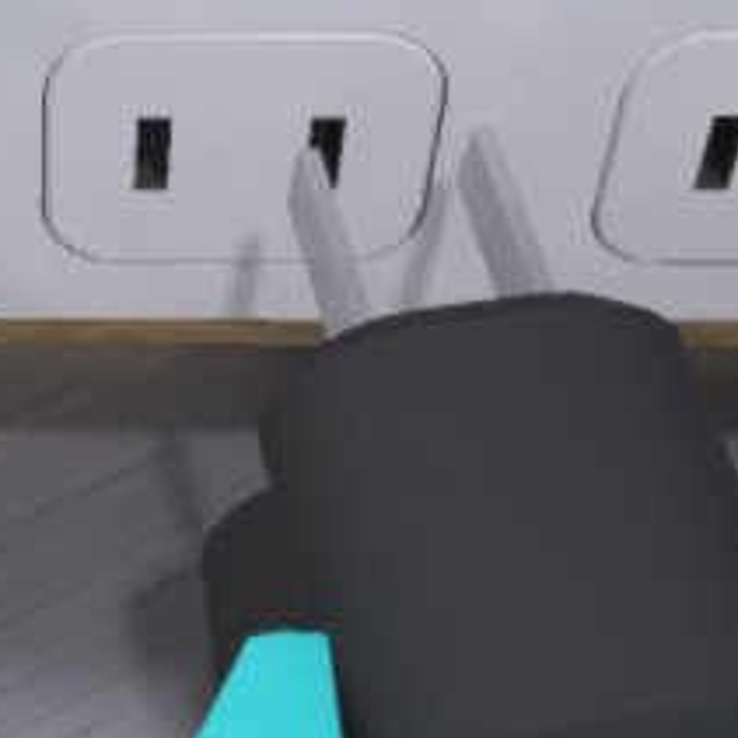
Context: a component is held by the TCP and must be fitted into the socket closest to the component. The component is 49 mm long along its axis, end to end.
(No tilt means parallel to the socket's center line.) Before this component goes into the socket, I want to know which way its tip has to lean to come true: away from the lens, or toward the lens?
Away from the lens
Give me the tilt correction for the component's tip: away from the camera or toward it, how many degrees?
Away from the camera, 13°
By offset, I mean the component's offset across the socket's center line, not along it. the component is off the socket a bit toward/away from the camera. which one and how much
toward, 0.9 mm
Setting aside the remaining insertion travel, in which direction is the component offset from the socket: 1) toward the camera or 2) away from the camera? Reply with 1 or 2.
1
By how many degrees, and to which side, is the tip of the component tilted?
8° to the left
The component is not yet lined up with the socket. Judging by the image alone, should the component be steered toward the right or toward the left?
Toward the left
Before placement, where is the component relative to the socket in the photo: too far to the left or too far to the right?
It's too far to the right.
